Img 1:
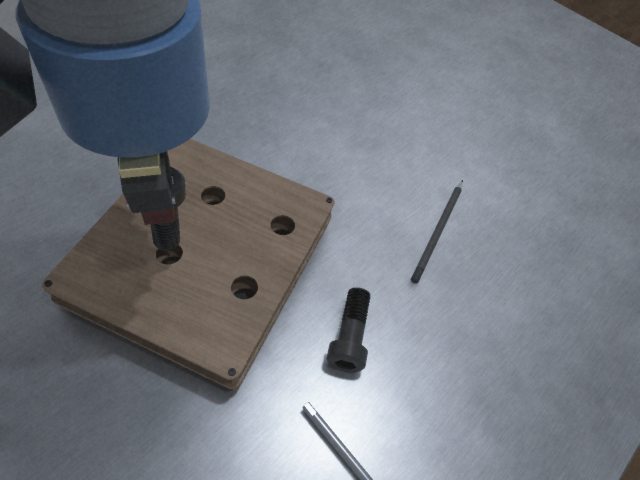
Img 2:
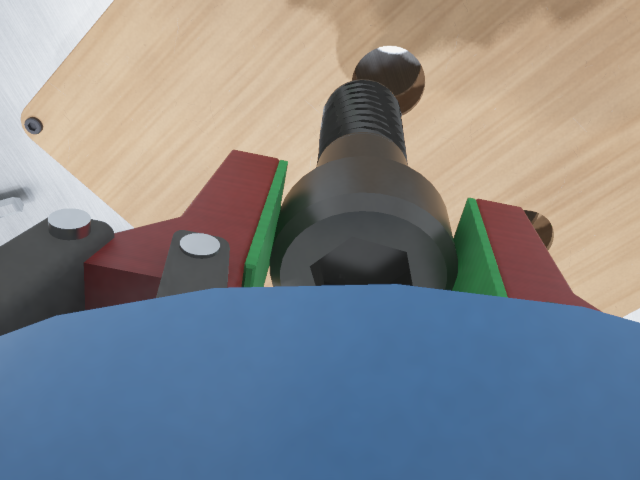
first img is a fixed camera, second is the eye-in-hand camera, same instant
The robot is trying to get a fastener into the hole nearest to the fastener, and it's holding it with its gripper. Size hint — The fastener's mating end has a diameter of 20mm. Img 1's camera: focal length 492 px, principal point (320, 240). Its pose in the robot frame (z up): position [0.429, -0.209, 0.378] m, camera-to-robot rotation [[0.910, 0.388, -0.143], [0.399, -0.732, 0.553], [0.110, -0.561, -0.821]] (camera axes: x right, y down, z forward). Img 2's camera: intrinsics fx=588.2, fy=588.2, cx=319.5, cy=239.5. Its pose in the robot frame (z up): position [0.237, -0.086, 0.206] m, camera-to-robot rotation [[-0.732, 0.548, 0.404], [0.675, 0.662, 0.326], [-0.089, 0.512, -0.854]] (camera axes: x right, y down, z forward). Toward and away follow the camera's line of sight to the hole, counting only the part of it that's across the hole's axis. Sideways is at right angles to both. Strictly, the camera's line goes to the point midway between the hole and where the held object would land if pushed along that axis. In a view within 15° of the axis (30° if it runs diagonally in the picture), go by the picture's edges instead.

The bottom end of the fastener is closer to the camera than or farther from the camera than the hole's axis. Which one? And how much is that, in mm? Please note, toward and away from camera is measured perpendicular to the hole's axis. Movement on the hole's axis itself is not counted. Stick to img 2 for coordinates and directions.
0.2 mm farther
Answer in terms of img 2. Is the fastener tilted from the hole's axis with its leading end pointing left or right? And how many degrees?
2° left
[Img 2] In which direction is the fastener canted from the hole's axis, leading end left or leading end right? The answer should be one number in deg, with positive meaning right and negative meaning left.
-2
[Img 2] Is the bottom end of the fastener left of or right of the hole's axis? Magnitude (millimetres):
6.9 mm left
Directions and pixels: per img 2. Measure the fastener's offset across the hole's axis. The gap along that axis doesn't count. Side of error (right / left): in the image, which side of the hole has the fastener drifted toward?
Left
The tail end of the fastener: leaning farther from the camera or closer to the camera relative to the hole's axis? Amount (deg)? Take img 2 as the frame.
5° farther
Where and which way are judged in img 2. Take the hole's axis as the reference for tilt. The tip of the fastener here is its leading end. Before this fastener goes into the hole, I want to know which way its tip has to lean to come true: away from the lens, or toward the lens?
Away from the lens
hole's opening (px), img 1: (169, 253)
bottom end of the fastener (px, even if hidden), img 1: (166, 240)
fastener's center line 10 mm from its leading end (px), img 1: (165, 232)
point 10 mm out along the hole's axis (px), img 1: (167, 246)
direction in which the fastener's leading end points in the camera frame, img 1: [-0.17, 0.61, 0.77]
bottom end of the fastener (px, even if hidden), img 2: (361, 115)
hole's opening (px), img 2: (388, 83)
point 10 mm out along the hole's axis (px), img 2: (388, 94)
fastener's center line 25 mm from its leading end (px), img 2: (362, 163)
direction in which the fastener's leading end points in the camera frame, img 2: [0.05, -0.59, 0.81]
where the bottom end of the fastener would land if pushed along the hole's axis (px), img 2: (364, 84)
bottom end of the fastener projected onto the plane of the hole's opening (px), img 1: (171, 259)
